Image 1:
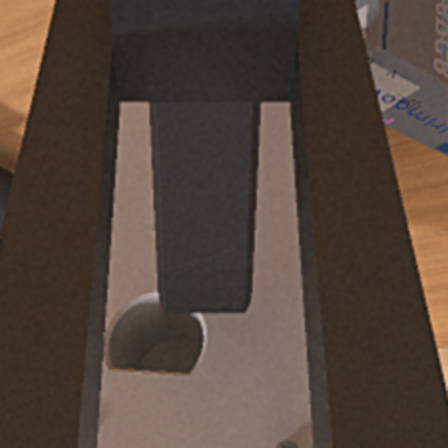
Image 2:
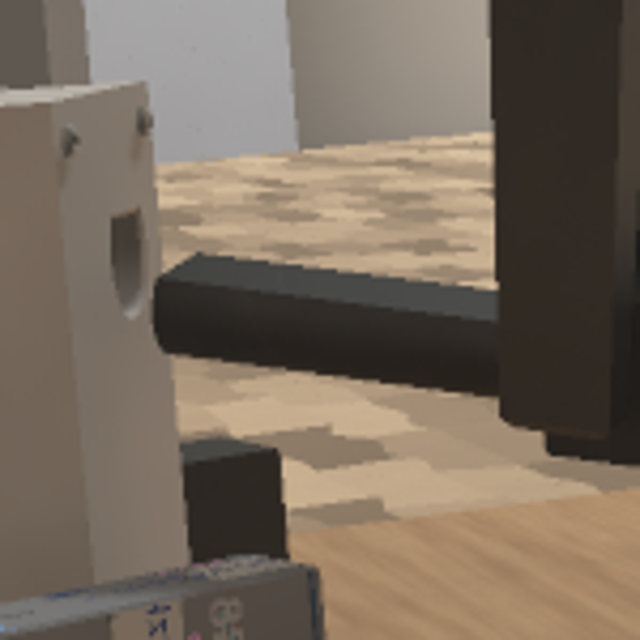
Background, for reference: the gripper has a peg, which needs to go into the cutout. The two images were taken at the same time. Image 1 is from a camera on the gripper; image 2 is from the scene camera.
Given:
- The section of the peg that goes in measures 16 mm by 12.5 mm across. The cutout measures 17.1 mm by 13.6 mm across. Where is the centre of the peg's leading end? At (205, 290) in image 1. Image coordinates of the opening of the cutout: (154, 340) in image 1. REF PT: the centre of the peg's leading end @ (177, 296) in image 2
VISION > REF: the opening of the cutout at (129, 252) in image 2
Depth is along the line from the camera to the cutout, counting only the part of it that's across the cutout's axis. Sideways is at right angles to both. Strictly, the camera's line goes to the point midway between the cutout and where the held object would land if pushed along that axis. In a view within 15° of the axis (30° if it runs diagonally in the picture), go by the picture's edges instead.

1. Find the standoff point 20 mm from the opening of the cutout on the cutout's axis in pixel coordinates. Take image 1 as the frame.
(125, 288)
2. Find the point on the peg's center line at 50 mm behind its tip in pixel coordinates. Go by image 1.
(205, 83)
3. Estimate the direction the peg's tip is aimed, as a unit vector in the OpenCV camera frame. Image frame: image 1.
[0.00, 0.74, 0.67]
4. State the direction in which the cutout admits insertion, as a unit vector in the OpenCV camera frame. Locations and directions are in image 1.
[0.20, 0.63, 0.75]
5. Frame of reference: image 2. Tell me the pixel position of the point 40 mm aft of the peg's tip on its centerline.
(449, 332)
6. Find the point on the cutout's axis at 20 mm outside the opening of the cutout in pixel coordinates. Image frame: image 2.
(268, 243)
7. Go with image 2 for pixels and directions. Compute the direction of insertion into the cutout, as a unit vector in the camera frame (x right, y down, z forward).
[-0.99, 0.07, 0.13]
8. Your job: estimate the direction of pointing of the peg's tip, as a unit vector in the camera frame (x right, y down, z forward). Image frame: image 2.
[-0.95, -0.11, 0.29]
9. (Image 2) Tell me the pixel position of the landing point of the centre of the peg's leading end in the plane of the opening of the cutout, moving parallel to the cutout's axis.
(113, 300)
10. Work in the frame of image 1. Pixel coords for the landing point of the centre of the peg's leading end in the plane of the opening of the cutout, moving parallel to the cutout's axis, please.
(215, 313)
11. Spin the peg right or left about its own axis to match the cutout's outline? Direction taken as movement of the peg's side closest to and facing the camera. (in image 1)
Left
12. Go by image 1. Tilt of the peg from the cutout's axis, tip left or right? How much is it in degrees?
Left, 14 degrees
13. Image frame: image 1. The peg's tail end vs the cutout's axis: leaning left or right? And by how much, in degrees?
Right, 14 degrees
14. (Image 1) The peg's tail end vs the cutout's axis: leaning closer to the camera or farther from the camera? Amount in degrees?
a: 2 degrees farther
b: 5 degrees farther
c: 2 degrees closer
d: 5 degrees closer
a
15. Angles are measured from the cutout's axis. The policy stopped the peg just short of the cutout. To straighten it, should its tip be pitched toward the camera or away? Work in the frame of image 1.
Its tip should be pitched away from the camera.
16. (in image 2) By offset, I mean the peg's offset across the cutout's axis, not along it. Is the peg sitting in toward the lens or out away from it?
in
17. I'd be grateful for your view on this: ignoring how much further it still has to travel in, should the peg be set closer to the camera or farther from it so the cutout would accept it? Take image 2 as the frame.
farther
